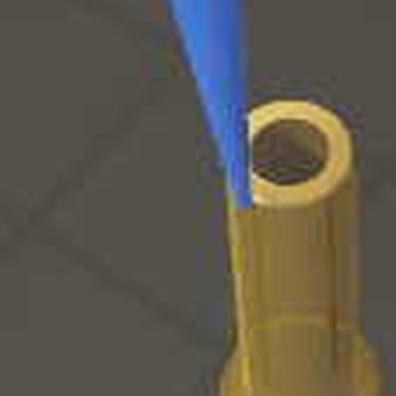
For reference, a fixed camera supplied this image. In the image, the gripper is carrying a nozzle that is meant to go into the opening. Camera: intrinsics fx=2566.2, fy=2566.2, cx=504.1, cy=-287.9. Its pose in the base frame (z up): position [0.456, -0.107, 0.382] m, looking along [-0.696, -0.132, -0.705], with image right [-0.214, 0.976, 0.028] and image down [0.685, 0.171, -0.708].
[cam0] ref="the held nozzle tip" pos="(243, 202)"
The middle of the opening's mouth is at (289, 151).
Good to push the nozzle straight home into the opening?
No. Tilt the nozzle's rear end 3.6° right and 2.2° toward the camera, pivoting on its bottom. Shift the nozzle 5.3 mm right and 7.7 mm away from the camera. Then guide it straight in.

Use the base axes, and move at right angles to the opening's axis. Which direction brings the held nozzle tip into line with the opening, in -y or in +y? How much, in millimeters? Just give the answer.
2.5 mm +y

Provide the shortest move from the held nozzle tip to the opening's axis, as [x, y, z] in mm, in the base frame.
[-9.0, 2.5, 0.0]

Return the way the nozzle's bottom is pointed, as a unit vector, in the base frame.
[0.02, 0.07, -1.00]

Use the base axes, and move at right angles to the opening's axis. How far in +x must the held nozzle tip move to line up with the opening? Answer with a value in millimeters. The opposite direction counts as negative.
-9.0
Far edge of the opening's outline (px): (286, 118)
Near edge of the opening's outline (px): (291, 185)
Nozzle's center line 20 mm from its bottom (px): (223, 87)
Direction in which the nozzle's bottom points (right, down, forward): [0.04, 0.73, 0.68]
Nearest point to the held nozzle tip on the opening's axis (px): (288, 140)
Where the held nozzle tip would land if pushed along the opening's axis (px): (244, 212)
